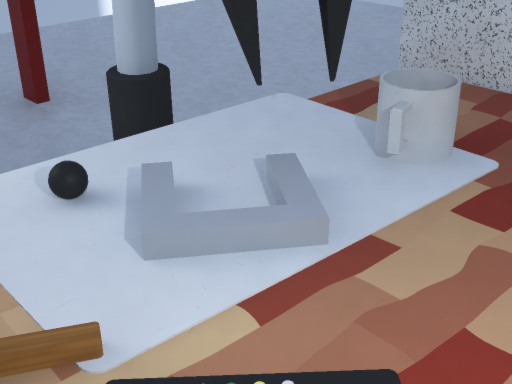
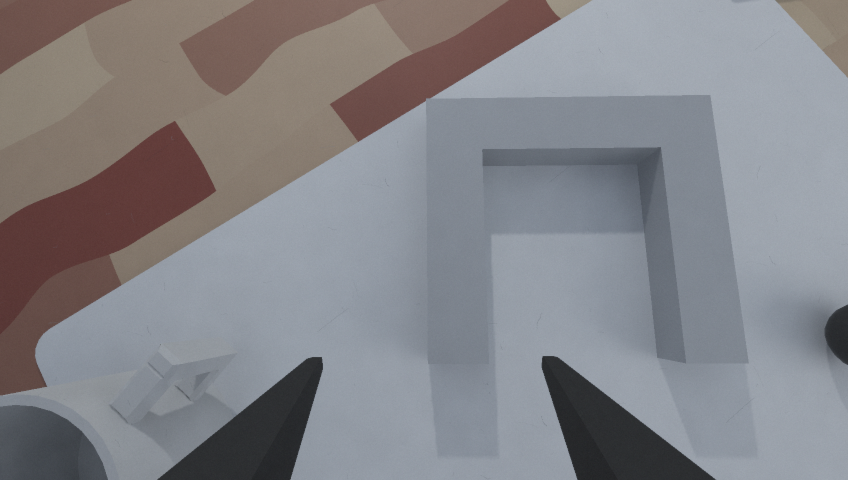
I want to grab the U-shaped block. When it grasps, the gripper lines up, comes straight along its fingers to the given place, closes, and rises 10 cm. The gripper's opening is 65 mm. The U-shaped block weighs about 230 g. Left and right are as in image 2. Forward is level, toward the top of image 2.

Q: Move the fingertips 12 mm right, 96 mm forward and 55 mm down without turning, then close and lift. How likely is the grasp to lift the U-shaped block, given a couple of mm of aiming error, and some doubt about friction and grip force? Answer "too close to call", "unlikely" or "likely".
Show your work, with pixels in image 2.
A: Open fingertips: [388, 139] and [525, 137]
Their height above the table: 43 mm
Way in: clear.
Between the pads: nothing. They close 20 mm short of it.
Answer: unlikely

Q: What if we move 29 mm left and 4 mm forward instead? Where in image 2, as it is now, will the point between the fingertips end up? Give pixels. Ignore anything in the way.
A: [334, 346]

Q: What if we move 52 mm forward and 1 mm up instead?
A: [431, 191]

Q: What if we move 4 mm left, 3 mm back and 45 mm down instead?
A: [420, 355]

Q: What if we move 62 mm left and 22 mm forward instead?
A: [230, 285]
